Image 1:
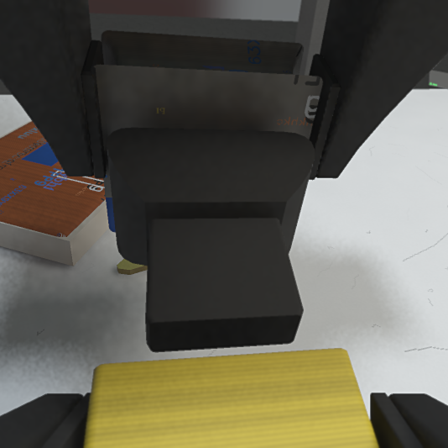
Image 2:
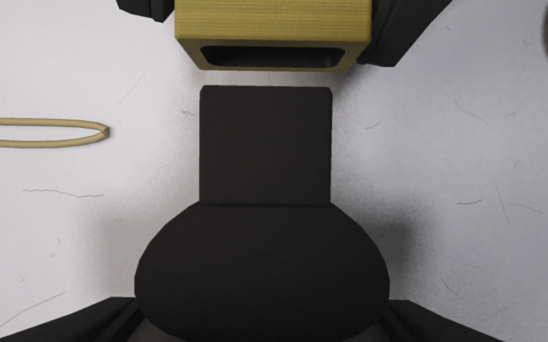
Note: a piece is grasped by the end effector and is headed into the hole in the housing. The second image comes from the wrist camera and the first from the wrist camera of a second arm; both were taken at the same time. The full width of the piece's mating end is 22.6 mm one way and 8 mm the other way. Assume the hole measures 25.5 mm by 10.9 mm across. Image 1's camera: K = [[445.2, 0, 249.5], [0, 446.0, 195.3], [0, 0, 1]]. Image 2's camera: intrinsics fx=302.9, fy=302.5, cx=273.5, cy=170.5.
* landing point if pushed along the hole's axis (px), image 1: [230, 378]
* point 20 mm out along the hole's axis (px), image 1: [210, 270]
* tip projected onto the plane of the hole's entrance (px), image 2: [267, 53]
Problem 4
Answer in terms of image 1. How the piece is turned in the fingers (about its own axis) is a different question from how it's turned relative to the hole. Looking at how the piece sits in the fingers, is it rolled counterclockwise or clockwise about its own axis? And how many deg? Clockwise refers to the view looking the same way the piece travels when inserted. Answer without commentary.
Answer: 0 deg
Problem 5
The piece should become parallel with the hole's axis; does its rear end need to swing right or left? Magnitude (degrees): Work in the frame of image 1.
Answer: 0 deg
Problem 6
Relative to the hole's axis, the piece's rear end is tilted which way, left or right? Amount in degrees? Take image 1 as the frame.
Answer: 0 deg
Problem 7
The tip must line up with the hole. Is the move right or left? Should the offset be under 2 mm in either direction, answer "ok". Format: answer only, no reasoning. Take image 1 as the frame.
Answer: ok
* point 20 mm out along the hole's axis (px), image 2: [271, 165]
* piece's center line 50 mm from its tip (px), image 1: [203, 139]
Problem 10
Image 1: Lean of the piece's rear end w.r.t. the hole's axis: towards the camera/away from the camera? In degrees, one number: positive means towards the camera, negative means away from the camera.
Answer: -1
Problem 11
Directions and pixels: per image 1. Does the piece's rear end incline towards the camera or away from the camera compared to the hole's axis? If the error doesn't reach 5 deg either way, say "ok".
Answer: ok
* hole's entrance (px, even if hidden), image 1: [221, 386]
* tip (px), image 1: [225, 333]
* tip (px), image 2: [266, 91]
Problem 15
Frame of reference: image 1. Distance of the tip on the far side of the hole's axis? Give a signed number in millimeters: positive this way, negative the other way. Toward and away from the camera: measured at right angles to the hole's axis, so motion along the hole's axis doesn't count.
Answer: -2.0
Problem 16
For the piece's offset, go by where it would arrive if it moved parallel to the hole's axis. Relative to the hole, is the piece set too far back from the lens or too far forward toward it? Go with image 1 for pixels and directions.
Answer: Too far forward toward the lens, 2.0 mm.
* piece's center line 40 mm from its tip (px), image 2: [263, 310]
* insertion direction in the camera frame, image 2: [0.01, -1.00, -0.02]
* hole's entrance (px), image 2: [272, 57]
